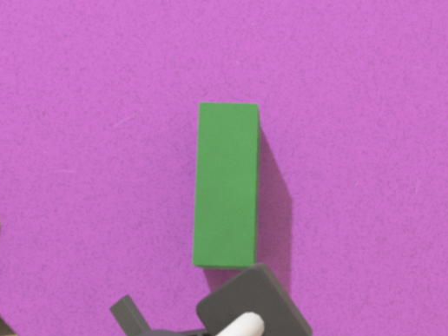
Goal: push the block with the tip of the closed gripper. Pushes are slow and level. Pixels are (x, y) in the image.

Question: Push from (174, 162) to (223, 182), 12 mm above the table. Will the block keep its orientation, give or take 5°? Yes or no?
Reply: No
